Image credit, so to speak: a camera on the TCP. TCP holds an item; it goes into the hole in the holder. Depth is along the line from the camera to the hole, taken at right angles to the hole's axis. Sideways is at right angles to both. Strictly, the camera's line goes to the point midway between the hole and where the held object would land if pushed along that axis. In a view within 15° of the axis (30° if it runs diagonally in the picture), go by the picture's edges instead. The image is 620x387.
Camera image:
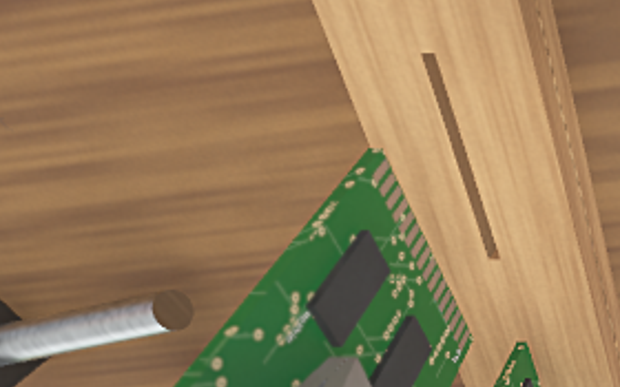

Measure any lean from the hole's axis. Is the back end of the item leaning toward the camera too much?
No

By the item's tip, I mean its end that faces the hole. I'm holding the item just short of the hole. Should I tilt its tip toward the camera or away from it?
Away from the camera.

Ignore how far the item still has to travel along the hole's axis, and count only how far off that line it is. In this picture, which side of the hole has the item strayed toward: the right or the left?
It has strayed toward the right.

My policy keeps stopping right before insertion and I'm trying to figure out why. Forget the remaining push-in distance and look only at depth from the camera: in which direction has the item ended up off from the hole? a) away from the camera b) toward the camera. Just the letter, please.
a

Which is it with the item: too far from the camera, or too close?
Too far from the camera, 3.3 mm.

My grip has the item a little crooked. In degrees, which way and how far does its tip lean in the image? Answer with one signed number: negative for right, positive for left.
4°

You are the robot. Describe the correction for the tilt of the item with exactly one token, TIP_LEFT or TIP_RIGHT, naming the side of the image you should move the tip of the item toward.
TIP_RIGHT
